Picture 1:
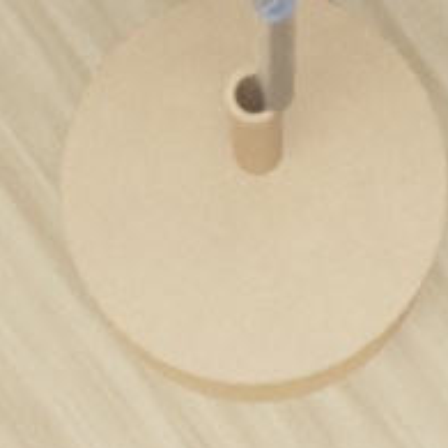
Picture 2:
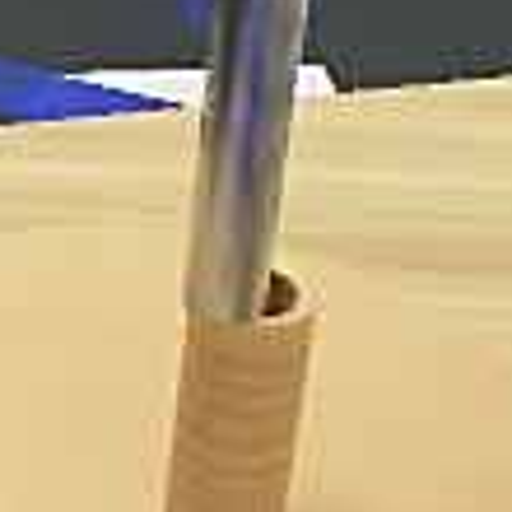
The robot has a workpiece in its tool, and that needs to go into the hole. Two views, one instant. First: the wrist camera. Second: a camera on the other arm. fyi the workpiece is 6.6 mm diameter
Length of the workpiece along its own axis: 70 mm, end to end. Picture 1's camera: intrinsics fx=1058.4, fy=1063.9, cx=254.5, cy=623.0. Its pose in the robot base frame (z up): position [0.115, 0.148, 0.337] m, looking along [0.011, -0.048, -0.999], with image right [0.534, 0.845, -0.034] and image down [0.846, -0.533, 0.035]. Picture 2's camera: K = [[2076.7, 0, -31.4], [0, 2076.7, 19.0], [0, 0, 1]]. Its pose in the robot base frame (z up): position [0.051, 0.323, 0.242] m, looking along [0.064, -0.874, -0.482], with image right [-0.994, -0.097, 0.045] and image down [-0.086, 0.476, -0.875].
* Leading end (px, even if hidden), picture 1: (275, 95)
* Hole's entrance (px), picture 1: (253, 93)
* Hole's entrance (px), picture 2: (254, 287)
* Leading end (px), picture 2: (223, 305)
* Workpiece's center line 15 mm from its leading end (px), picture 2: (243, 142)
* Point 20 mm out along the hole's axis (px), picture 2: (284, 67)
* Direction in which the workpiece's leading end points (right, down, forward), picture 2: [-0.04, 0.87, 0.49]
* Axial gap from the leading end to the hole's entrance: 0 mm
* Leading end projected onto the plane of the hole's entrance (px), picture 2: (222, 307)
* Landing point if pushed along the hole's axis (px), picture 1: (275, 95)

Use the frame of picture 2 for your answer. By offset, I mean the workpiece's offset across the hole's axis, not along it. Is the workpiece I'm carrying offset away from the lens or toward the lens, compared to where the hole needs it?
It's offset toward the lens.

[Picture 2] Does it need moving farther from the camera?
Yes.

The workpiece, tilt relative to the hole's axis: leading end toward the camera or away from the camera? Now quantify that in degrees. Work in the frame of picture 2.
Away, 1 deg

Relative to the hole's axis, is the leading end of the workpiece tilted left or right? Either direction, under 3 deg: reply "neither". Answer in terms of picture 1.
neither
